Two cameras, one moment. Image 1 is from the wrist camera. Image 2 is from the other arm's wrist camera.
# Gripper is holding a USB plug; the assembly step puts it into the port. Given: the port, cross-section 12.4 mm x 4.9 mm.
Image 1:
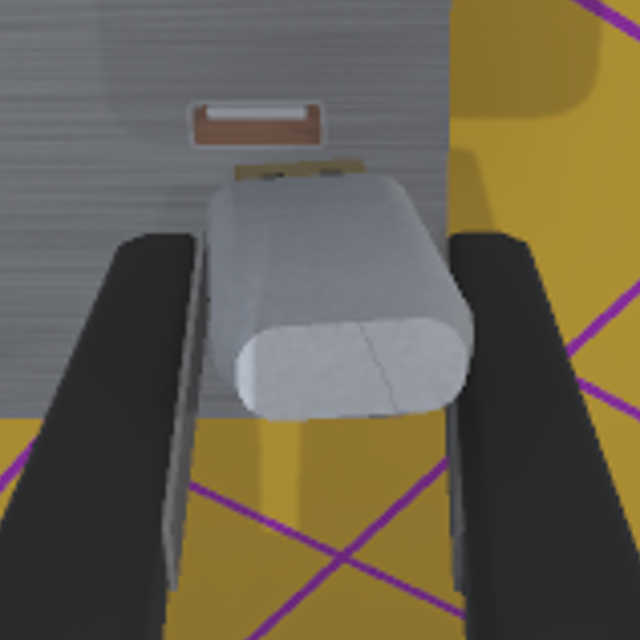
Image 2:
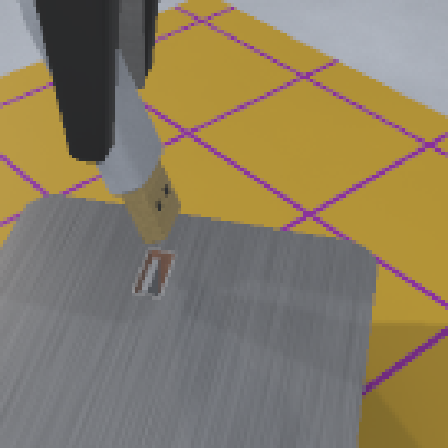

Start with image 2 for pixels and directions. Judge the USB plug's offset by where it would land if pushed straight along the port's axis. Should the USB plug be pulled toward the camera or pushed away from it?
pulled
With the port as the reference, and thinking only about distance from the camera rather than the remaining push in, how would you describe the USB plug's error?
Further from the camera than the target
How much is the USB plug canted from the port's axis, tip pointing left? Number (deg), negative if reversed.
-24
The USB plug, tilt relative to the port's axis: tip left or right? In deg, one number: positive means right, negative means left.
+24
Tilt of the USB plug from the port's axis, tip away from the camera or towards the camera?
towards
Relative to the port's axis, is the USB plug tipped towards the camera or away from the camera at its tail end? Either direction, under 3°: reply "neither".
away
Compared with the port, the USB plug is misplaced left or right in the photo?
Right
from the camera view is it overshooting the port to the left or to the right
to the right
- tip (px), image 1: [299, 184]
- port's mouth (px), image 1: [256, 125]
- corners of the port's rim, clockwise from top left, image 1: [191, 105], [320, 104], [321, 144], [194, 145]
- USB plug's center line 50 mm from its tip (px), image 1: [350, 363]
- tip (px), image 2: [164, 225]
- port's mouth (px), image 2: [154, 272]
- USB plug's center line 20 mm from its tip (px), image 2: [120, 133]
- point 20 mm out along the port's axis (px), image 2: [154, 189]
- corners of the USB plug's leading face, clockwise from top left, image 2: [161, 211], [182, 206], [166, 240], [144, 245]
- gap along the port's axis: 8.3 mm
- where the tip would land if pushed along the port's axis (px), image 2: [163, 258]
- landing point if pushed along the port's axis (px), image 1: [301, 130]
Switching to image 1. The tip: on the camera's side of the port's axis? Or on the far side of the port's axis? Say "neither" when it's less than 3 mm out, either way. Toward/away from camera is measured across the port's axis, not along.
neither
